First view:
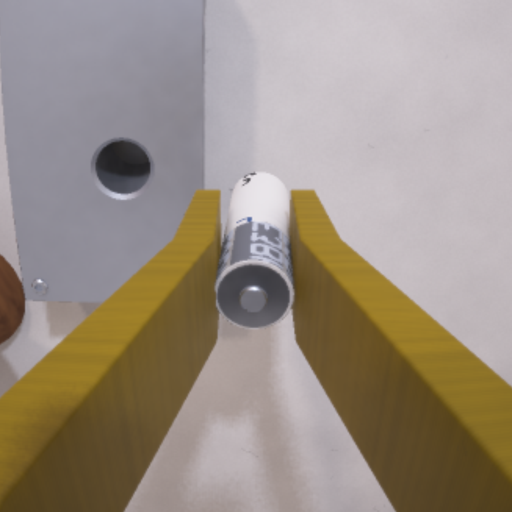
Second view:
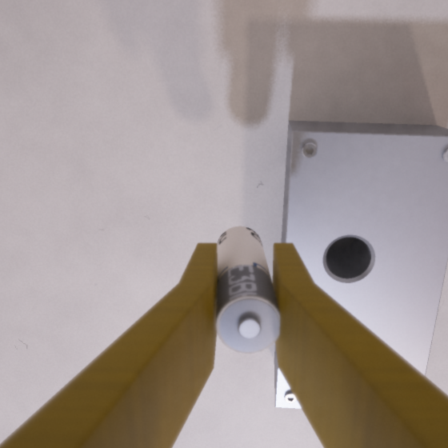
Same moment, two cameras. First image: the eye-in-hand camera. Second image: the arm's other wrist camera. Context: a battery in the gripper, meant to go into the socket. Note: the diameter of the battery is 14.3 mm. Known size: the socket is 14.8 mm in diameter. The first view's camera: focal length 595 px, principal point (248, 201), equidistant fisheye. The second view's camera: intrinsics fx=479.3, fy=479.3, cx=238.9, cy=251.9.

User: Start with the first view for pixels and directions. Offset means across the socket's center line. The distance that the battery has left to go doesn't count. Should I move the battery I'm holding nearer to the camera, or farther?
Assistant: I should move it nearer.
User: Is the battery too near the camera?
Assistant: No
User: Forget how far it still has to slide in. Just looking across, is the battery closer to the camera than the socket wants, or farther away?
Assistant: farther away
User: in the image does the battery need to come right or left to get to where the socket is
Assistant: left
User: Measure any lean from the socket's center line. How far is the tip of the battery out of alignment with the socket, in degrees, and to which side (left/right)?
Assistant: 6 degrees, right
